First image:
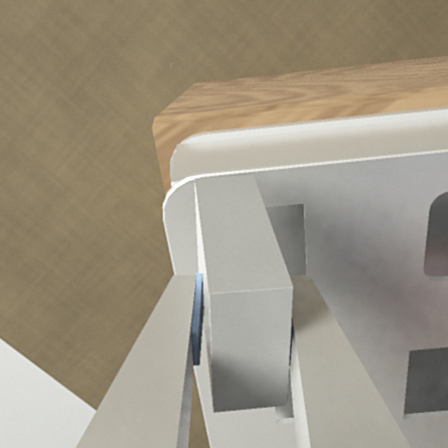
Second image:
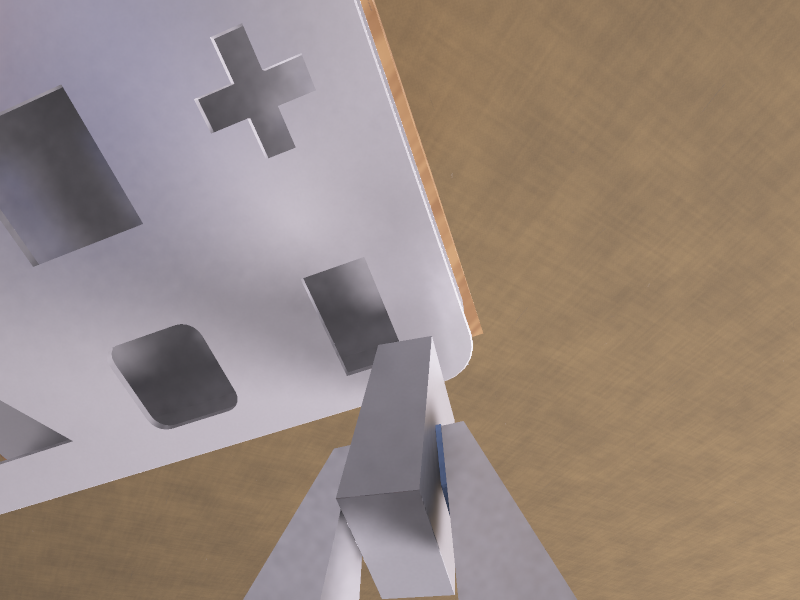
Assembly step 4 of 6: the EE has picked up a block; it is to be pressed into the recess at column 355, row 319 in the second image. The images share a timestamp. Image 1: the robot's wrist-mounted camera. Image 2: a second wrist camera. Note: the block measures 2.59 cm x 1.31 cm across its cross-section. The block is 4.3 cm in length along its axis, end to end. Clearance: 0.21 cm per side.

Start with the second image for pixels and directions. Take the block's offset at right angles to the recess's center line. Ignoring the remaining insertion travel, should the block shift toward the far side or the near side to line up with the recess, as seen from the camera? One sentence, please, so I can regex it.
It should shift toward the near side.

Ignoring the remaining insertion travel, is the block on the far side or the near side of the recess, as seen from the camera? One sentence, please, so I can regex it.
It is on the far side.

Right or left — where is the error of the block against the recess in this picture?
Right

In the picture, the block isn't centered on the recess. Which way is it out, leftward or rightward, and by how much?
Rightward, 17.9 mm

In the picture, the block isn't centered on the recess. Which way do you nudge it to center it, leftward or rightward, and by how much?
Leftward, 17.9 mm

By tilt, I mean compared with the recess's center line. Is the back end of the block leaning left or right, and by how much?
Left, 3.6°

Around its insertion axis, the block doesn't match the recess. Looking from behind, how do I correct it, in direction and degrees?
Counter-clockwise by 5.8°

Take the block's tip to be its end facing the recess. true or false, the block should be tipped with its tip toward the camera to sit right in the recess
false

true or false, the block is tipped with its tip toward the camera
true
